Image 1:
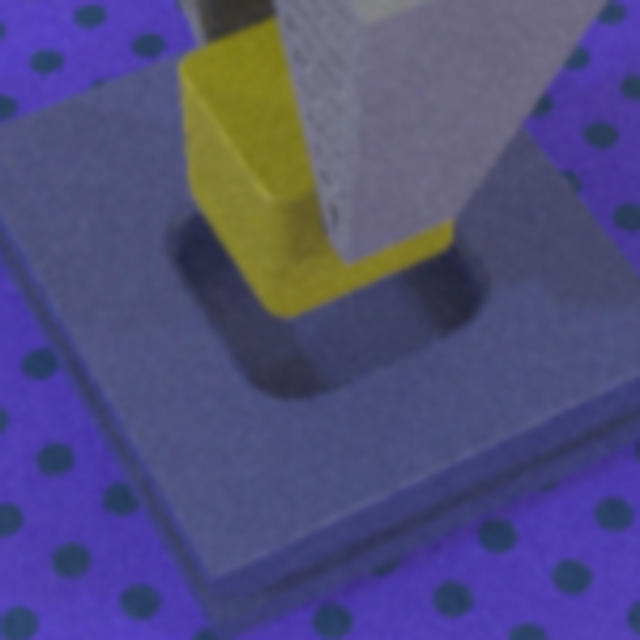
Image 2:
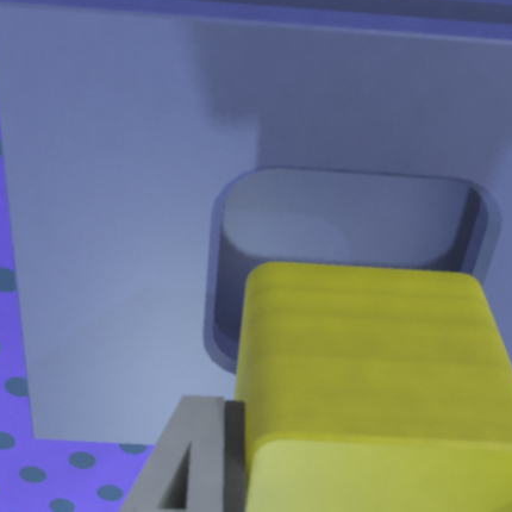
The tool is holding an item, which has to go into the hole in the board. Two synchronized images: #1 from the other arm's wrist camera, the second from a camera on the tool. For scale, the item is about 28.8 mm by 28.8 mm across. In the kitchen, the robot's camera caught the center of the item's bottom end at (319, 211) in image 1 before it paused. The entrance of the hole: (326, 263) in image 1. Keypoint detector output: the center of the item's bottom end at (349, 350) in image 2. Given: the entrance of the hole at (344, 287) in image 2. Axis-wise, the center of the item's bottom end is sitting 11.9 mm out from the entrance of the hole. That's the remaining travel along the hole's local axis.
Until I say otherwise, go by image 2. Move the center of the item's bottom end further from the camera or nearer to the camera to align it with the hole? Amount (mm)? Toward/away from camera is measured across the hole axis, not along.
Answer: 0.5 mm nearer

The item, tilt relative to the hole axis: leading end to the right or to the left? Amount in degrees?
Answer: 0°
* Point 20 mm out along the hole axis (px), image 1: (324, 175)
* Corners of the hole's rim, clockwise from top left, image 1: (156, 224), (374, 130), (500, 303), (272, 408)
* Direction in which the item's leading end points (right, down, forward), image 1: [0.00, 0.61, 0.79]
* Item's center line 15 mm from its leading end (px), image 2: (365, 446)
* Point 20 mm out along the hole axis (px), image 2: (362, 396)
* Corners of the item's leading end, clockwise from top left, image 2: (252, 260), (481, 275), (432, 427), (235, 416)
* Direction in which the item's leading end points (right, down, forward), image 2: [0.00, -0.55, 0.83]
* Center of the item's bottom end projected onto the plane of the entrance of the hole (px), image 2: (340, 290)
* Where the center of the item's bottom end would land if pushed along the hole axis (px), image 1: (320, 262)

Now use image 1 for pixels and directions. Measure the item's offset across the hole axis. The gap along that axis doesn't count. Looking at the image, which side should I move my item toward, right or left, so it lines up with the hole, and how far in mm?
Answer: Right, 0.8 mm

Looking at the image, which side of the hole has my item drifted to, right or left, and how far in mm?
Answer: Left, 0.8 mm
